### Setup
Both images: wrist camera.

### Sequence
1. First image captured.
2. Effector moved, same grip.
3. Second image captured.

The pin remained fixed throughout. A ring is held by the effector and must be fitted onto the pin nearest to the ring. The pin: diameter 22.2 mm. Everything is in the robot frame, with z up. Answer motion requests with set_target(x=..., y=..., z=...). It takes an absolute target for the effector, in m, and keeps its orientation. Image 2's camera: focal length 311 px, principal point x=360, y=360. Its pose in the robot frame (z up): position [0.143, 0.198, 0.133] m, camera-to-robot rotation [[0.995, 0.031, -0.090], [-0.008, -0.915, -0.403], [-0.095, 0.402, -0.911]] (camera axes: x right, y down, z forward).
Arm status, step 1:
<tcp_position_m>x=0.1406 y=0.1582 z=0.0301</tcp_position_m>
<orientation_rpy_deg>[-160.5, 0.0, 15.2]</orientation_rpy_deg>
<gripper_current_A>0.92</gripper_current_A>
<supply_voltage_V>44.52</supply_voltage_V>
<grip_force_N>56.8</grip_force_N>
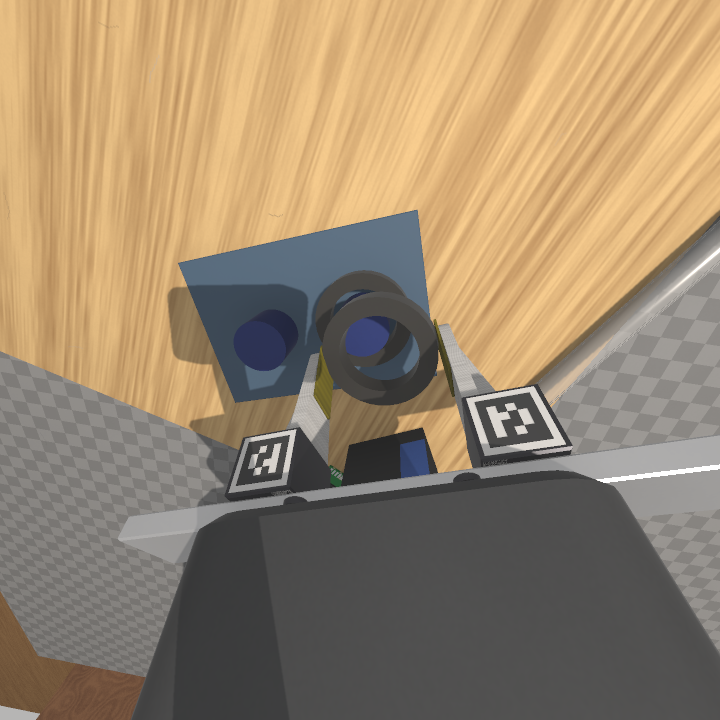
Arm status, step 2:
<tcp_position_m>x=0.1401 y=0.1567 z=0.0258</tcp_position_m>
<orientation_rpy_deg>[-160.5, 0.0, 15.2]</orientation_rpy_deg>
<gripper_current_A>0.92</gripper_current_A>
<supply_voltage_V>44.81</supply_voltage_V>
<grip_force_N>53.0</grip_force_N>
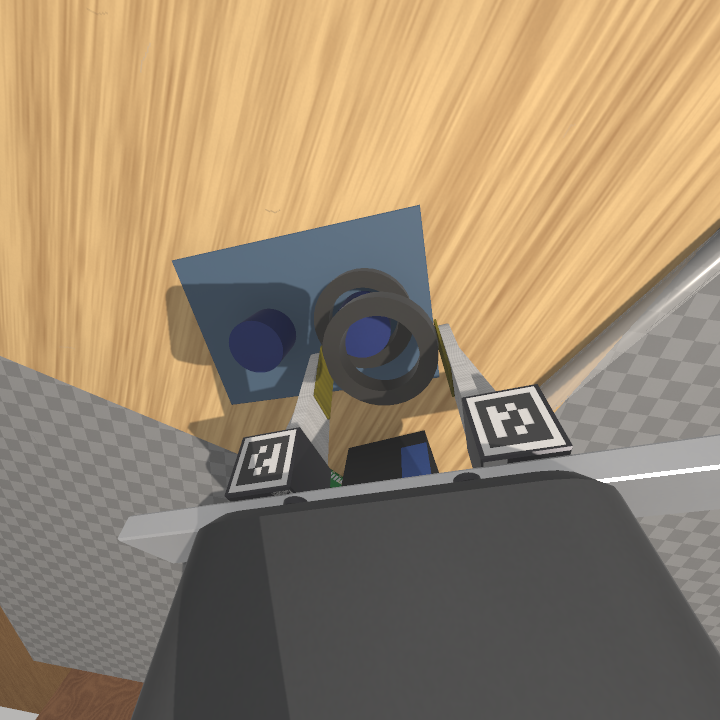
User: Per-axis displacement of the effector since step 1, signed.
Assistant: x=-0.0005 y=-0.0015 z=-0.0043

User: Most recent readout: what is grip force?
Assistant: 53.0 N

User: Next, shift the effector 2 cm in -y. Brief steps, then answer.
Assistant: Now at x=0.1401 y=0.1567 z=0.0258
Move by x=0.0000 y=-0.0200 z=0.0000
x: 0.1401 + 0.0000 = 0.1401
y: 0.1567 - 0.0200 = 0.1367
z: 0.0258 + 0.0000 = 0.0258
=> set_target(x=0.1401, y=0.1367, z=0.0258)
